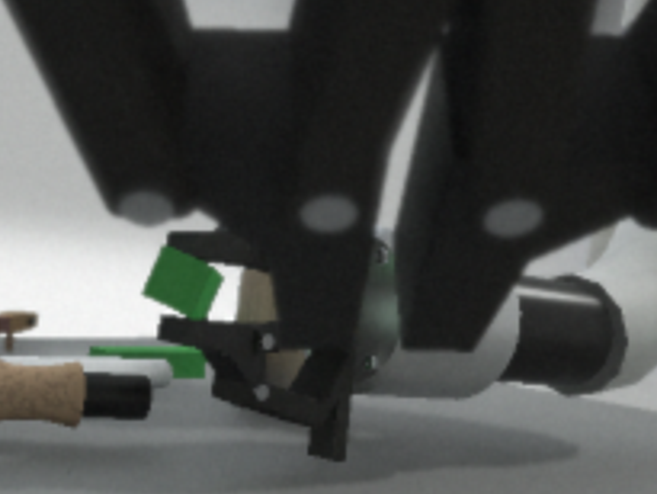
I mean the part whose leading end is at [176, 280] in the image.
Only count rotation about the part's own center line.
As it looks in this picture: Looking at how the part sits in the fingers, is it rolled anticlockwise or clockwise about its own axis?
clockwise

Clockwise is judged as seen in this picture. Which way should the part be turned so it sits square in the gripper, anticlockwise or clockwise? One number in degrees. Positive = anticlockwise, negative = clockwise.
18.2

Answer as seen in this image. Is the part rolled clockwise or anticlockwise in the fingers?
clockwise

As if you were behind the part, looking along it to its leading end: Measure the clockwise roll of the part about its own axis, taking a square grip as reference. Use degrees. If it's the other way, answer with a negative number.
-18.2
